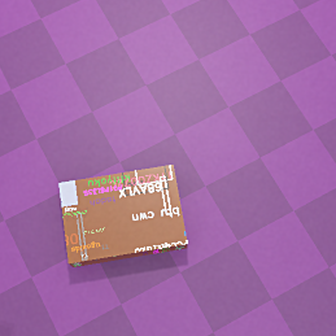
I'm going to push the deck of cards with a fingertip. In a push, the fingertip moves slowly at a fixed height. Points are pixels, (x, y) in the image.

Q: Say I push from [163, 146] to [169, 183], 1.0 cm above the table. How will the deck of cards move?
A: It slides, and turns clockwise by about 20° (seen from above).
